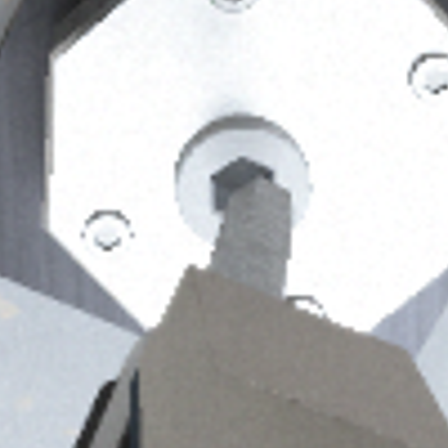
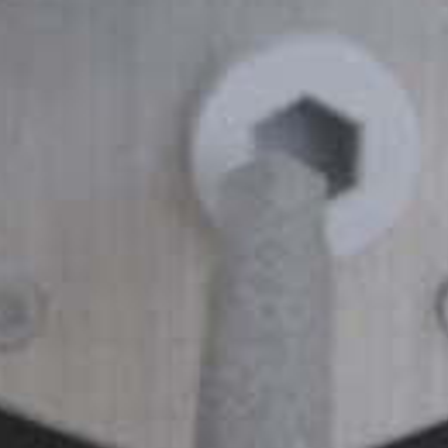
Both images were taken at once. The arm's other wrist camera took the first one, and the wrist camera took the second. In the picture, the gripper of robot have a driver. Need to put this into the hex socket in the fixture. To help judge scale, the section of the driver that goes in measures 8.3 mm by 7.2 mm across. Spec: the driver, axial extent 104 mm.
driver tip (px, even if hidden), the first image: (262, 209)
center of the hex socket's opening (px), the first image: (243, 191)
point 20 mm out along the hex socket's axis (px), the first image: (256, 256)
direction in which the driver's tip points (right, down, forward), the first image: [0.15, -0.14, 0.98]
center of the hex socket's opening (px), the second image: (305, 158)
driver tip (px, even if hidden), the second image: (273, 199)
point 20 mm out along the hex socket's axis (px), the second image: (325, 227)
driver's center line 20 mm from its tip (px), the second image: (267, 332)
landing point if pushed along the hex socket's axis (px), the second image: (264, 158)
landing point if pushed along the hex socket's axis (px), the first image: (254, 170)
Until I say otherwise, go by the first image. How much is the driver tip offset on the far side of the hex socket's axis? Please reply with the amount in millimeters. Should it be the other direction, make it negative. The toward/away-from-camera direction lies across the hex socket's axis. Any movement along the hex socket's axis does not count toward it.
-2.5
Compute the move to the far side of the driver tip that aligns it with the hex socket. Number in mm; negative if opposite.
+2.5
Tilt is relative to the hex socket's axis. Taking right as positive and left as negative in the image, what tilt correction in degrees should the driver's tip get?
-6°
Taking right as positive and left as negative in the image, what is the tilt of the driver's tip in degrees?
6°
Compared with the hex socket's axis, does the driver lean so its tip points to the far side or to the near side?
far side
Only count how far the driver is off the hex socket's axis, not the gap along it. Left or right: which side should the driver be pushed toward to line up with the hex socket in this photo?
left
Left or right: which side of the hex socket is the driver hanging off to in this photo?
right
